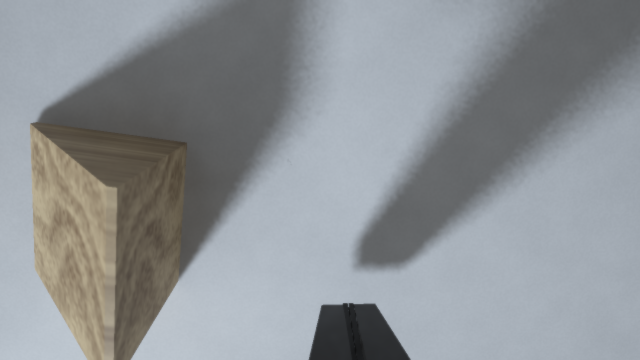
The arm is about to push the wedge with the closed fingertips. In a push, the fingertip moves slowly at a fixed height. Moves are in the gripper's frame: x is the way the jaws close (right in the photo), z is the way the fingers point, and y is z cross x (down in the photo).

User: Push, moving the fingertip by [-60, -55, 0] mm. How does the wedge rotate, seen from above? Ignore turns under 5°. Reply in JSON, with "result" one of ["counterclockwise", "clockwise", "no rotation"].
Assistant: {"result": "counterclockwise"}
